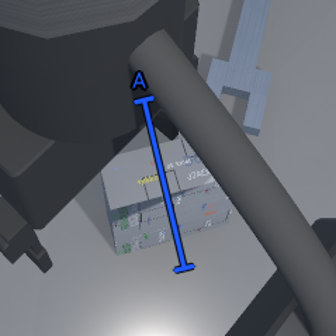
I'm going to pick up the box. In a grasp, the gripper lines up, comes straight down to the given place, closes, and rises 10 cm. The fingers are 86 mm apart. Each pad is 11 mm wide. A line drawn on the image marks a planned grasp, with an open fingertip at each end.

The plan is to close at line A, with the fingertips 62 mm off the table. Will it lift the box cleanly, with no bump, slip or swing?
Yes
